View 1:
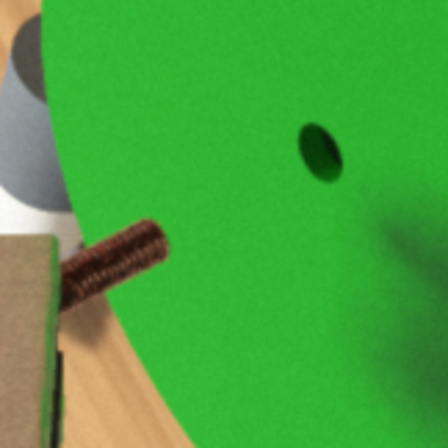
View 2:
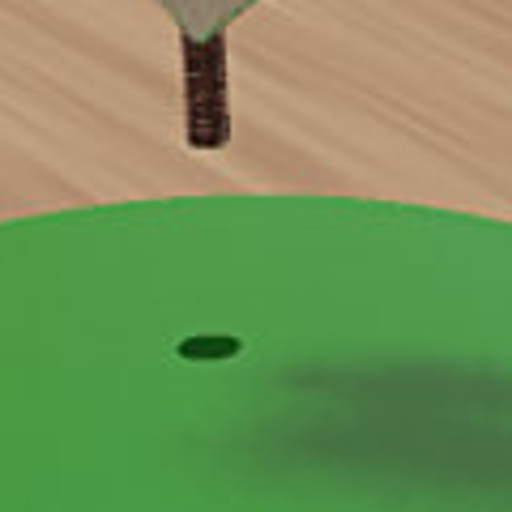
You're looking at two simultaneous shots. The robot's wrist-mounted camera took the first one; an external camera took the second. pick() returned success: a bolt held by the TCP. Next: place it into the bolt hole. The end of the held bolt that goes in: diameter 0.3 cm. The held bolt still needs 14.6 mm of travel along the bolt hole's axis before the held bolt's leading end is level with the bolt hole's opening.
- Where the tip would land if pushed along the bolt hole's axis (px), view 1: [324, 150]
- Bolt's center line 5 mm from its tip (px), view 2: [204, 70]
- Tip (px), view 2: [208, 142]
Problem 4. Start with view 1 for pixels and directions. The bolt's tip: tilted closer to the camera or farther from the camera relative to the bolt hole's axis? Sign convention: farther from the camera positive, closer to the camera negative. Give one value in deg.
-1
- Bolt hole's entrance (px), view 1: [320, 153]
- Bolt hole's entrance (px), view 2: [209, 347]
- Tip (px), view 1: [155, 238]
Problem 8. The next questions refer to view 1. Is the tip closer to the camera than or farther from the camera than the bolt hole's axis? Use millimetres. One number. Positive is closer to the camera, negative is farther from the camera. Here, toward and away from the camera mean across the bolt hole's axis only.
0.6
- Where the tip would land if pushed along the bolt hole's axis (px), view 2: [217, 345]
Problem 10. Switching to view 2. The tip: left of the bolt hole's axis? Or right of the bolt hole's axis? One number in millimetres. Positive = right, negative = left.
0.5
